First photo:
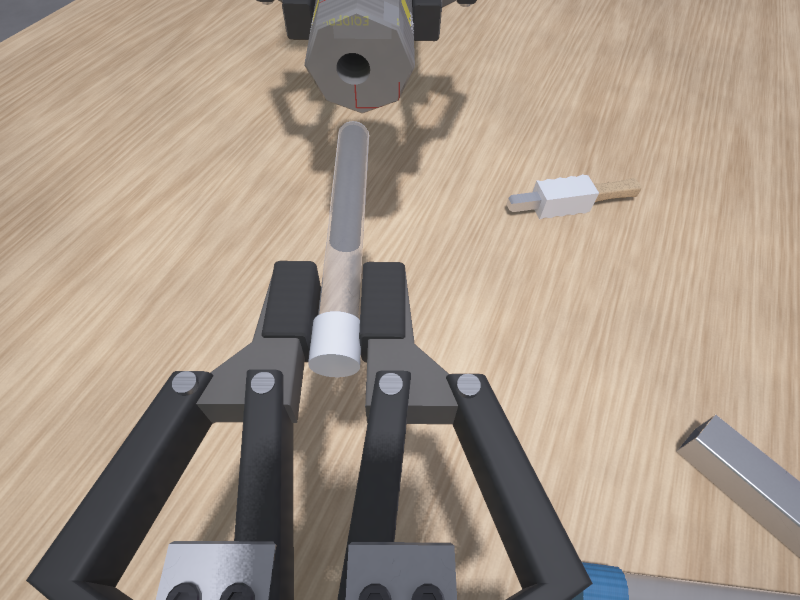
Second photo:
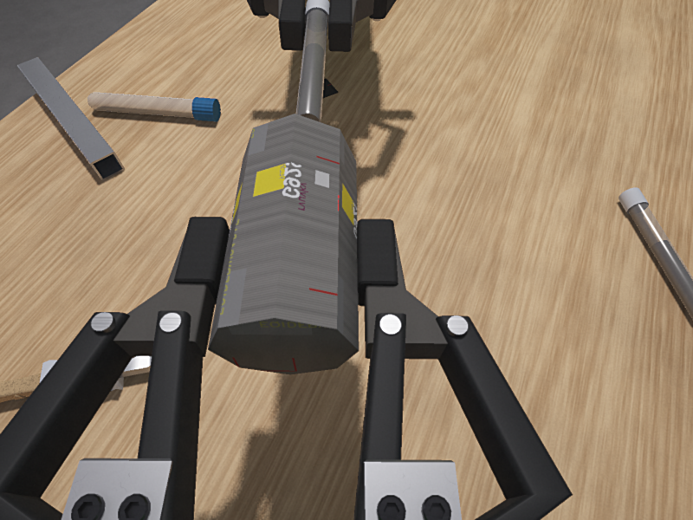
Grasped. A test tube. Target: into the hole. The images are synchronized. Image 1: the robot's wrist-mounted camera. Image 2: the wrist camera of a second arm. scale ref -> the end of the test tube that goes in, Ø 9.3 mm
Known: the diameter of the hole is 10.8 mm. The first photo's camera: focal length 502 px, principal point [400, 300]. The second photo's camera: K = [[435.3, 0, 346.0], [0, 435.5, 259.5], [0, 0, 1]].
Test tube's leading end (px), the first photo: [354, 133]
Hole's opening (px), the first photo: [353, 69]
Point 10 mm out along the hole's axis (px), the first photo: [351, 87]
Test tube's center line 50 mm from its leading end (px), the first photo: [342, 263]
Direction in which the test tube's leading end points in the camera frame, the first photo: [0.00, -0.83, 0.56]
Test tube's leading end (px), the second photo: [308, 123]
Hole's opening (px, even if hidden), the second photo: [306, 159]
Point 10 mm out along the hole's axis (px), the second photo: [307, 137]
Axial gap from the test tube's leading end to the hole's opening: 24.1 mm
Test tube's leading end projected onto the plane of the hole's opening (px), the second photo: [304, 172]
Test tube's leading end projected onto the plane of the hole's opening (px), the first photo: [357, 85]
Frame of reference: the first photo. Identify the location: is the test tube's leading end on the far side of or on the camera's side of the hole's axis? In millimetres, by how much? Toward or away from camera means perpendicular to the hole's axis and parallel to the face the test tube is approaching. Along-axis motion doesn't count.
Far side, 5.6 mm
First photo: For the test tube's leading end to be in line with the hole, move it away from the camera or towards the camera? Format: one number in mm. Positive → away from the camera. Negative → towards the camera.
-5.6
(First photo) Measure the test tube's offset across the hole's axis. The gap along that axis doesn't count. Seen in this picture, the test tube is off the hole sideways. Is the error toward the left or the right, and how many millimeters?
Toward the right, 1.7 mm
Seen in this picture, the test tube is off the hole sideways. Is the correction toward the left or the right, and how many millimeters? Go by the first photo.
Toward the left, 1.7 mm
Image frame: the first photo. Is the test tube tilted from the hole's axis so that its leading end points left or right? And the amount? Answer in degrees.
Right, 1°
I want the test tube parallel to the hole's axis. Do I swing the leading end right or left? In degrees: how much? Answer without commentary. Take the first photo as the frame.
Left, 1°
